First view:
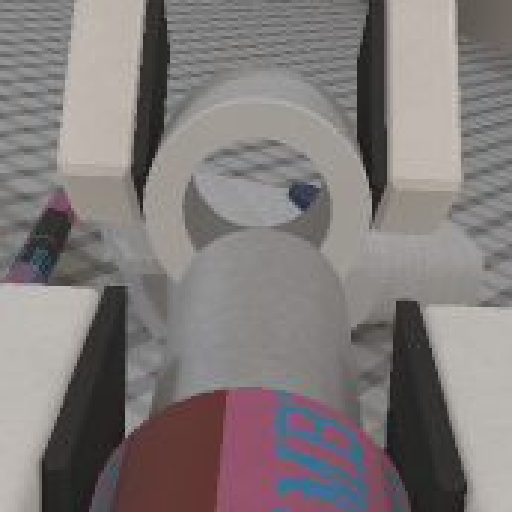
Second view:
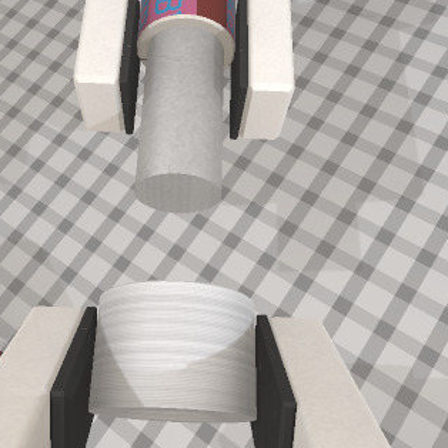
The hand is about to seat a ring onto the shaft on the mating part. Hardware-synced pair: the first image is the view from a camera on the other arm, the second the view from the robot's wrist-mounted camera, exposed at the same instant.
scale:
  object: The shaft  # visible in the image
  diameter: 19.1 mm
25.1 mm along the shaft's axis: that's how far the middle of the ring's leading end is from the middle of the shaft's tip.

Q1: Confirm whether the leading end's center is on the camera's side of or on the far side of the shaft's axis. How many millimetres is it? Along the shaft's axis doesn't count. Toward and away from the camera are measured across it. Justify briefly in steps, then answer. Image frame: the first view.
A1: The first view: leading end at (257, 211), shaft at (260, 310)
The second view: leading end at (176, 303), shaft at (177, 194)
Let g be the gap along the axis, d the offset away from the first view's camera, and s the offset to the right in the first view
s ≈ -1.1 mm
In the first view it looks 12.8 mm out along the axis: 0.42 g - 0.91 d - 0.01 s = 12.8
In the second view it looks 21.2 mm out along the axis: 0.89 g + 0.45 d + 0.01 s = 21.2
Solving: g = 25.1 mm, d = -2.5 mm
Final answer: 2.5 mm to the camera's side
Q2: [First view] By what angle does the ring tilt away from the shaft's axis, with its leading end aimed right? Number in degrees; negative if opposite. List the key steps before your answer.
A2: Leading end at (257, 211)
20 mm back along its center line: (258, 166)
If it were straight, that would be at (260, 165)
The difference has a component of 1.2 px left
At about 6.78 px/mm, that's 1.2 / 6.78 = 0.2 mm
Its rear end leans asin(0.2 / 20) = 1° that way, so its leading end points right
Final answer: 1
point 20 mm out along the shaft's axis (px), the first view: (263, 243)
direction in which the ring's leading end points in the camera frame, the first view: [-0.02, 0.24, -0.97]
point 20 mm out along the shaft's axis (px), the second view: (172, 282)
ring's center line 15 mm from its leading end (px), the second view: (173, 383)
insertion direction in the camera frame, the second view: [0.06, -0.90, 0.43]
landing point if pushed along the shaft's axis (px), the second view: (182, 189)
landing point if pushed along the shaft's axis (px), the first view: (252, 288)
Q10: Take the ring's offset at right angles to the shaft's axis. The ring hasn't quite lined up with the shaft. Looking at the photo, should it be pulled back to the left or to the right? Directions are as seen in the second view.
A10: It should be pulled back to the left.
